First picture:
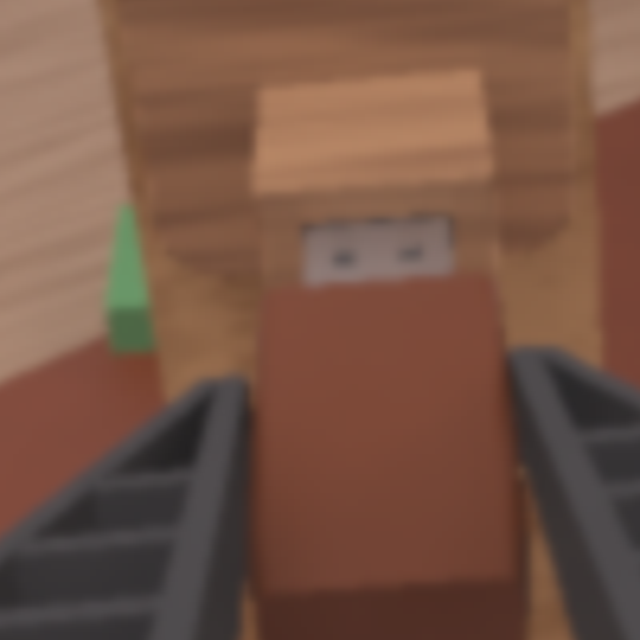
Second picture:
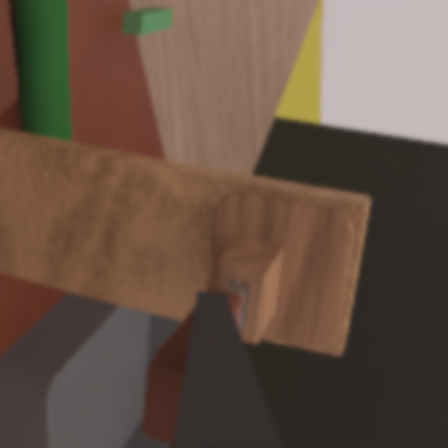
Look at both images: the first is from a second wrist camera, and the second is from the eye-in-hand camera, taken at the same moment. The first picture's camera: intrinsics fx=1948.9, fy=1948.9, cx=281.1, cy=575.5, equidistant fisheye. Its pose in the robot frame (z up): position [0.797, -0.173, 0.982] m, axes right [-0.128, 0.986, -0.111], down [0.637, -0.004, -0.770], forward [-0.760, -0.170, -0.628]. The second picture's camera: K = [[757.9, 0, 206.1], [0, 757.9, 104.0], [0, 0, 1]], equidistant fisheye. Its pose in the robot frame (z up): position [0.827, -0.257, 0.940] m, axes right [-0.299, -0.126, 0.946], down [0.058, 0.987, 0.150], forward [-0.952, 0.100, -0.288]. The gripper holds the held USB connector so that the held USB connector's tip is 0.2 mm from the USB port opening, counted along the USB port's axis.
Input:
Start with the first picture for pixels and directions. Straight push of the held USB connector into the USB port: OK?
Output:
Yes. It's lined up and straight, so push it straight in.
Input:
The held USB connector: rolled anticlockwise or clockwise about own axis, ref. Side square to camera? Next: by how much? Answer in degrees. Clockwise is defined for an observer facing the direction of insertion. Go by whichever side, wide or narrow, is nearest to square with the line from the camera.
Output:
anticlockwise, 3°
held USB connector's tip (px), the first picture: (378, 245)
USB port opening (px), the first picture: (378, 244)
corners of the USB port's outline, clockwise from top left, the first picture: (300, 224), (452, 212), (456, 264), (306, 276)
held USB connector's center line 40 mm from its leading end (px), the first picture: (388, 550)
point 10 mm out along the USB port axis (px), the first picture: (380, 307)
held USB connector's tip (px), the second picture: (236, 304)
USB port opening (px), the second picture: (236, 304)
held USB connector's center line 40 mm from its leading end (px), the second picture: (179, 385)
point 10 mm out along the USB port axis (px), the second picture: (224, 321)
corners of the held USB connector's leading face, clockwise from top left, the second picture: (230, 280), (248, 284), (242, 328), (225, 324)
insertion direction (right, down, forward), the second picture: [0.31, -0.16, 0.94]
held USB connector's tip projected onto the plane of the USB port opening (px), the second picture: (236, 304)
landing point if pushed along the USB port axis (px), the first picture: (378, 244)
